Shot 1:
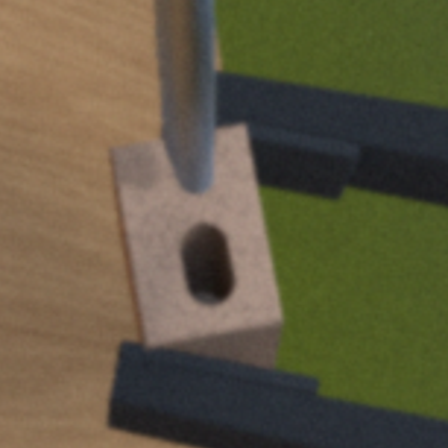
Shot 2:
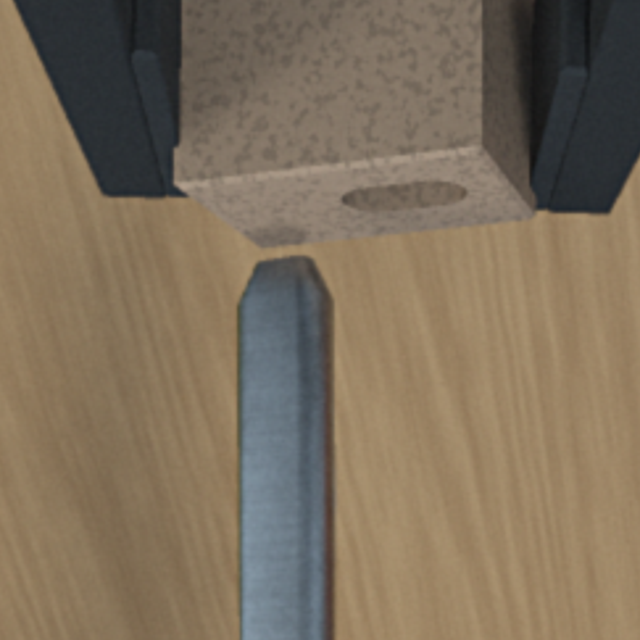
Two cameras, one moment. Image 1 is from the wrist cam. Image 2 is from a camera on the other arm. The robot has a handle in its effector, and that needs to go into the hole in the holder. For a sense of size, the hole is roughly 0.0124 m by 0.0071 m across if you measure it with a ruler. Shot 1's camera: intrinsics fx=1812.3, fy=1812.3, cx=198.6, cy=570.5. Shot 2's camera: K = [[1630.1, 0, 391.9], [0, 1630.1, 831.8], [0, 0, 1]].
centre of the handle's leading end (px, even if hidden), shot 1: (189, 170)
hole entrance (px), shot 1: (207, 264)
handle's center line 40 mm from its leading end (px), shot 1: (185, 51)
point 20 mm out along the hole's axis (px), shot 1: (208, 218)
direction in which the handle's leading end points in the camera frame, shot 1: [0.01, 0.14, 0.99]
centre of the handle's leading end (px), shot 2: (285, 262)
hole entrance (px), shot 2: (404, 196)
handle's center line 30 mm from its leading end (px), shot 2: (286, 569)
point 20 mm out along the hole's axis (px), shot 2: (404, 408)
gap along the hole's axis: 4.9 mm
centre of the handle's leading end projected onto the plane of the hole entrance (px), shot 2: (284, 211)
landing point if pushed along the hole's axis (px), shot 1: (189, 182)
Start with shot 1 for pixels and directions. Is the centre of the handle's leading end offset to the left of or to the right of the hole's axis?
left
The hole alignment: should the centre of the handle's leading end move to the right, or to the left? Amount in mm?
right, 2.7 mm
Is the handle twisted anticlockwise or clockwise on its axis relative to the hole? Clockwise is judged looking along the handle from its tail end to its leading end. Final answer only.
anticlockwise
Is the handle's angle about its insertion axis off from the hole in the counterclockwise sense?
Yes.
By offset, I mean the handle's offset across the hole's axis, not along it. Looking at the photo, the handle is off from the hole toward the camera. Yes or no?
No
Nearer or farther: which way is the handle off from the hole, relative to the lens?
Farther
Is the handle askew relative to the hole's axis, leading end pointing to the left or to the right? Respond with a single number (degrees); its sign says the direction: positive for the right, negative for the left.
+1
